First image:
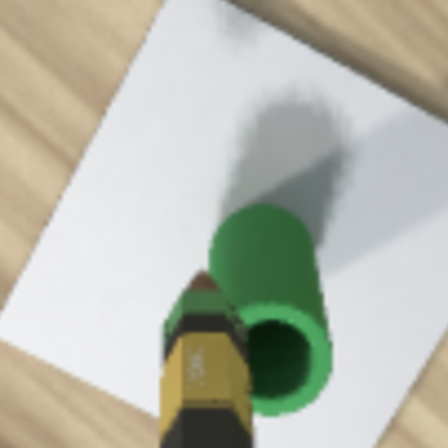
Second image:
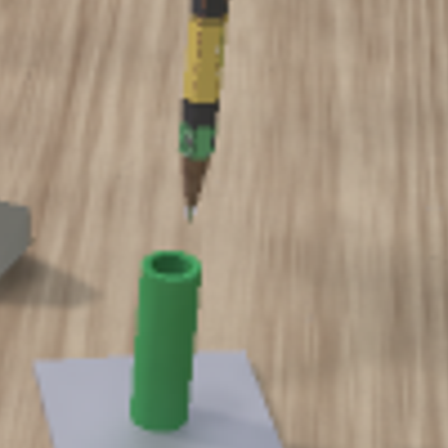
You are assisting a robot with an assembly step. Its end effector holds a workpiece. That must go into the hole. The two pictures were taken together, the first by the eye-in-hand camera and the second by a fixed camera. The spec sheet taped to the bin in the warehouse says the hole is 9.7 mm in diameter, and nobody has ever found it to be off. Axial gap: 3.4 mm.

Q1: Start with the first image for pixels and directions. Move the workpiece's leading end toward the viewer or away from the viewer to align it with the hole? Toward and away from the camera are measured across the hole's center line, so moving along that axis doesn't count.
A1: away
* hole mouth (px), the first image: (272, 360)
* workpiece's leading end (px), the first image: (202, 271)
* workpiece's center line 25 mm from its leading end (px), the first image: (204, 343)
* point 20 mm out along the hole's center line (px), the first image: (278, 421)
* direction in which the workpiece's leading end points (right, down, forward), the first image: [-0.03, -0.42, 0.91]
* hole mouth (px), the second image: (171, 264)
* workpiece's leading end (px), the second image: (189, 223)
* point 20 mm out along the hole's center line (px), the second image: (178, 187)
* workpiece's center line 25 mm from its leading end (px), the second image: (198, 127)
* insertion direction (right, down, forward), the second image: [-0.01, 0.76, 0.65]
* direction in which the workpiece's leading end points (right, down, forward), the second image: [-0.02, 0.75, 0.66]
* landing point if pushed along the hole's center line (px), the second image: (188, 235)
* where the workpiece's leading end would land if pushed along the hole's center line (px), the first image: (202, 262)
